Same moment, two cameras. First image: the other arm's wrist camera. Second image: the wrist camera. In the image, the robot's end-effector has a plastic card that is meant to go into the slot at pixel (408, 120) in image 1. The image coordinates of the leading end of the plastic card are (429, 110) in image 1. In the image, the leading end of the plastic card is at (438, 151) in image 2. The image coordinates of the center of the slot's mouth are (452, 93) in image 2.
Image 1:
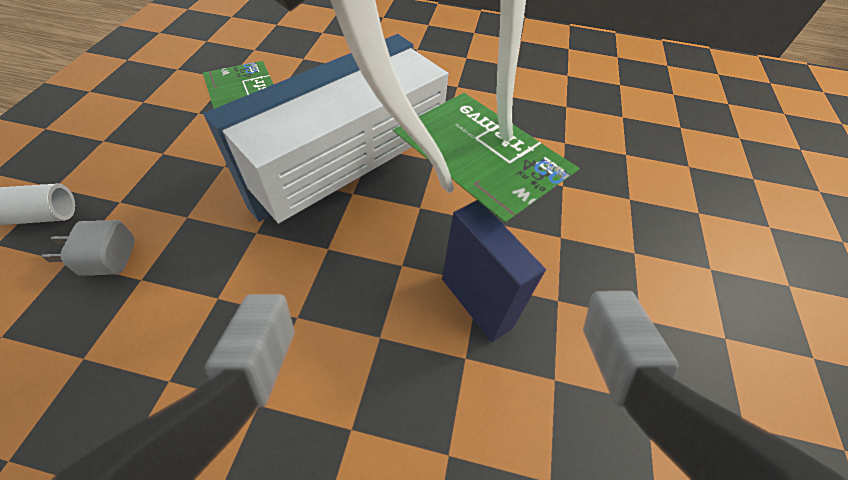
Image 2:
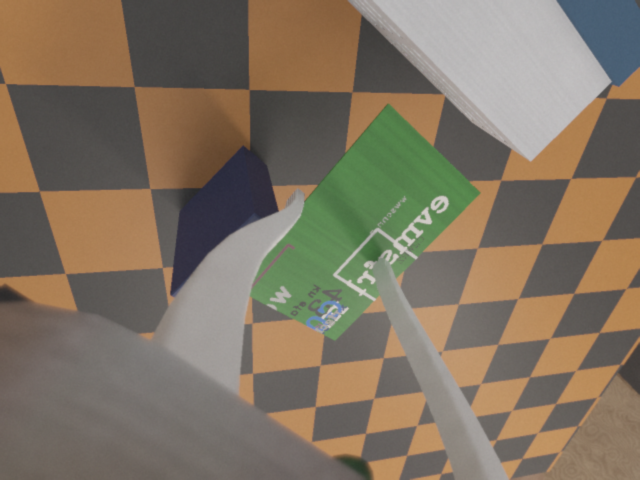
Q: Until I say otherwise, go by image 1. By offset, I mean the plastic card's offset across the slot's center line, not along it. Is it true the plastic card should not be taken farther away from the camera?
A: No
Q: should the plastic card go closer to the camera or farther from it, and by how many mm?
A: farther from the camera, 14 mm
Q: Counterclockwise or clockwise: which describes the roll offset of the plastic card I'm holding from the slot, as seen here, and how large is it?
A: Counterclockwise, 2°.
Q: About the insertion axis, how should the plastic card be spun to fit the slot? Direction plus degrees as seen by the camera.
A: CW 2°
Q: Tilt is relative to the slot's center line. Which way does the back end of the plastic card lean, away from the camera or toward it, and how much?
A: Toward the camera, 4 degrees.
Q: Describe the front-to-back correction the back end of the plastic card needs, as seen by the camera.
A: Leaning away from the camera
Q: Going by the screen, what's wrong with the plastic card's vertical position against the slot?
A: It's high
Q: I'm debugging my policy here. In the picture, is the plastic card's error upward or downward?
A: Upward
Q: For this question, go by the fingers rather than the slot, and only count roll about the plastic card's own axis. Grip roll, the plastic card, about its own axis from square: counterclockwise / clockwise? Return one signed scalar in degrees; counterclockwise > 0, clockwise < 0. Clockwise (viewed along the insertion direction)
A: -17
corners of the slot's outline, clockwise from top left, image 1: (374, 137), (438, 103), (438, 105), (374, 139)
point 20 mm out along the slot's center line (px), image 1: (429, 137)
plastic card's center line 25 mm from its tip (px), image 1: (458, 131)
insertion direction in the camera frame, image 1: [-0.67, -0.62, 0.40]
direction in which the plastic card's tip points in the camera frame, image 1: [-0.64, -0.62, 0.47]
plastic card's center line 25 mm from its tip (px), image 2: (390, 204)
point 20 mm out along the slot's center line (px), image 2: (415, 135)
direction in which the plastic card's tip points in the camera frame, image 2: [0.64, -0.72, -0.26]
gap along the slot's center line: 19 mm
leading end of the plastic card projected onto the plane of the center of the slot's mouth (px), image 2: (477, 108)
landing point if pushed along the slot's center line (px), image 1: (408, 94)
